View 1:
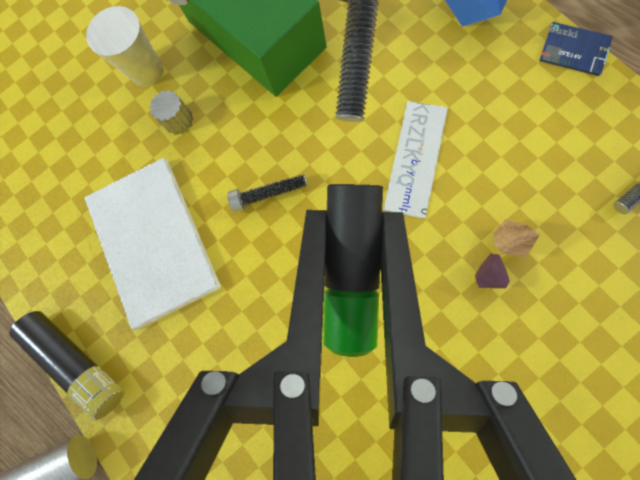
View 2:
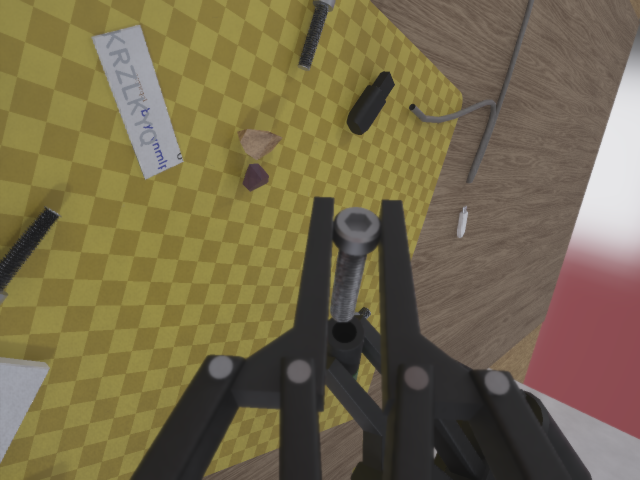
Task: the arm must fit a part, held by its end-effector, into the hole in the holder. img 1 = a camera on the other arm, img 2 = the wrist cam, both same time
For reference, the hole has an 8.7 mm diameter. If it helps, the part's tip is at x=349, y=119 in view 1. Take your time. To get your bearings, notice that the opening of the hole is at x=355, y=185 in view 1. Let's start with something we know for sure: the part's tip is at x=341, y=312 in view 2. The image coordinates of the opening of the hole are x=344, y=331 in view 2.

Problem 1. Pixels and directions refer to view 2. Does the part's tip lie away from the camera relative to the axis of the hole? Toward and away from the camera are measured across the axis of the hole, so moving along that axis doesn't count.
no
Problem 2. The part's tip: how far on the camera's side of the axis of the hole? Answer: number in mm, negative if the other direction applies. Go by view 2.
1.5
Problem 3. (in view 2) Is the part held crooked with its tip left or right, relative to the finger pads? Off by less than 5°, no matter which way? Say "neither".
neither
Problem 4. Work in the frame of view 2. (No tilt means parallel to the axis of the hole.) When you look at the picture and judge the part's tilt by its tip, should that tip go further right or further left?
The tip should go further right.
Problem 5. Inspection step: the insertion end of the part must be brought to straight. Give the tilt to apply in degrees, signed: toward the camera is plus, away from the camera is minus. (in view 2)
-4°
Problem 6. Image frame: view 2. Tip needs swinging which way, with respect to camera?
Away from the camera.
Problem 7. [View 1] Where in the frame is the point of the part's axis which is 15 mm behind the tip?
x=356, y=59
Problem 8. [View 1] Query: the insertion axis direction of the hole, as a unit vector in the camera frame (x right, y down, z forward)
[-0.02, 1.00, 0.09]
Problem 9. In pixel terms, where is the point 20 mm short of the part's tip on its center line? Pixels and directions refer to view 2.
x=348, y=275
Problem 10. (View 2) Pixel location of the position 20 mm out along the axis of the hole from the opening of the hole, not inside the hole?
x=347, y=303
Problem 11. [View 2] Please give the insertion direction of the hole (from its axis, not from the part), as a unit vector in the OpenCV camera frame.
[0.00, 0.60, 0.80]
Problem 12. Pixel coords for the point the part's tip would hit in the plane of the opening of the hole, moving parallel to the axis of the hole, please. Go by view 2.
x=339, y=335
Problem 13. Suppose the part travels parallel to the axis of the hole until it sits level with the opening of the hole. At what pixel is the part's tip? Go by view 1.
x=347, y=185
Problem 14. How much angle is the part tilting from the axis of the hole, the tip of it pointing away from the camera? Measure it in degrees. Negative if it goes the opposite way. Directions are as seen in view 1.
1
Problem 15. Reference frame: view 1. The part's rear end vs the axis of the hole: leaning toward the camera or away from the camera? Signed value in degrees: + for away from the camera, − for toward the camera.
-1
